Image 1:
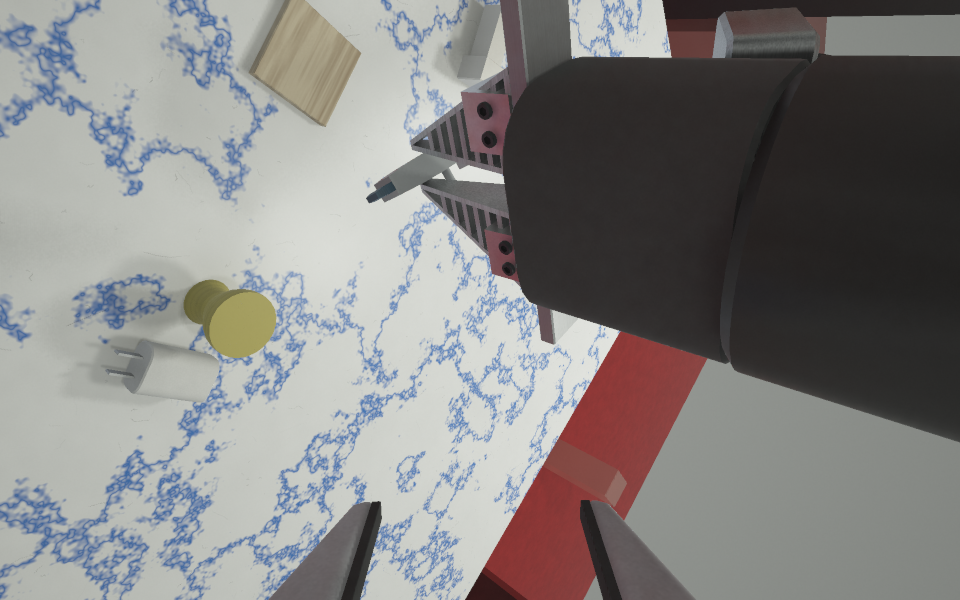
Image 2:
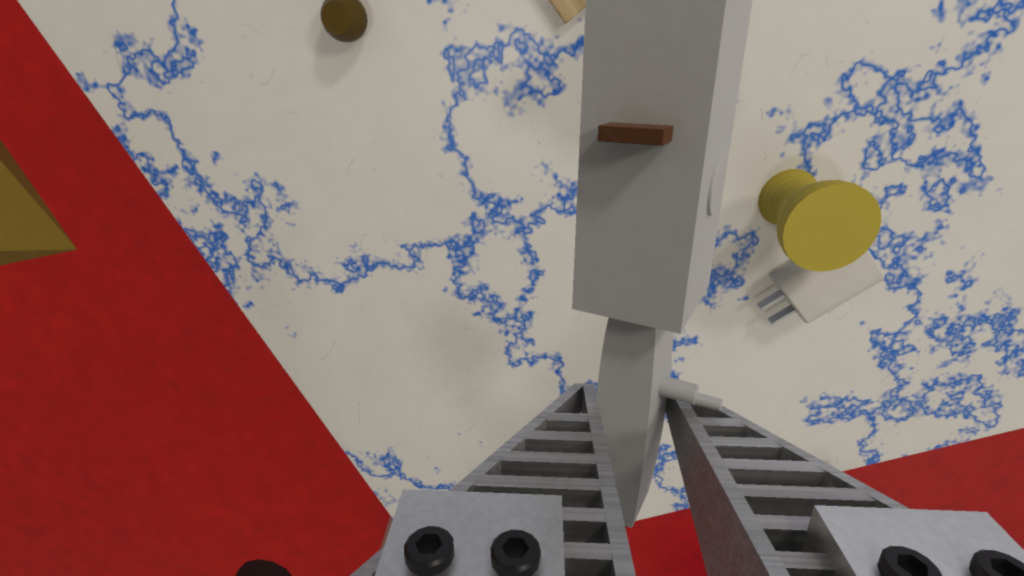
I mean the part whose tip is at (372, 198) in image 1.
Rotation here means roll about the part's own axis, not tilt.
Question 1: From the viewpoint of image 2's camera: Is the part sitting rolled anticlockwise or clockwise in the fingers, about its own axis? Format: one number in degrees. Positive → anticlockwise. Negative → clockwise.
-26
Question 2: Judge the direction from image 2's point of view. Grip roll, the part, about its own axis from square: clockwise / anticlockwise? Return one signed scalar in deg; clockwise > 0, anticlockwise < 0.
26
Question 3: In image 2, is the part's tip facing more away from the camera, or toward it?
away
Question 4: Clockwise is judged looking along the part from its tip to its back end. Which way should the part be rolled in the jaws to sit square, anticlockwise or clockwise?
clockwise
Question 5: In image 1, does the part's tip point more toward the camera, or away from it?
toward
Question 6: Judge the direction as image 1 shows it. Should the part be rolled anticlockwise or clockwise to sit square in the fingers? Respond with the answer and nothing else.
clockwise
